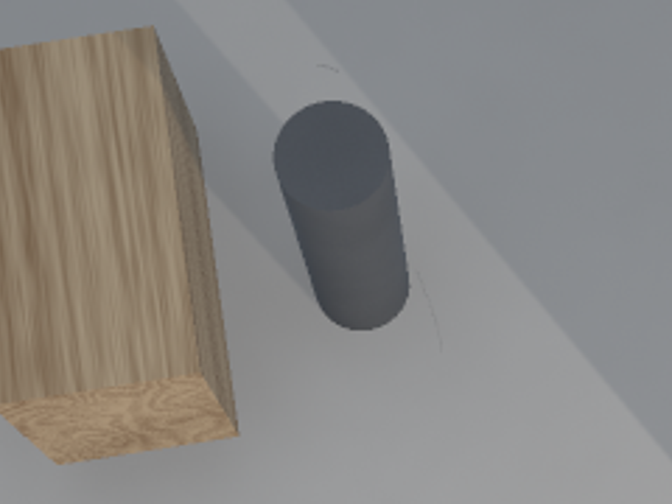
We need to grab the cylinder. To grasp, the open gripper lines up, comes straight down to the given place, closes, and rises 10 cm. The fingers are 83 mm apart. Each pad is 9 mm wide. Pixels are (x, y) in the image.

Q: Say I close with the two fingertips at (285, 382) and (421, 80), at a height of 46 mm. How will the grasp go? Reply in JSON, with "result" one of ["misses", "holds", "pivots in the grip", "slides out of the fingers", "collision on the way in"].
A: {"result": "holds"}
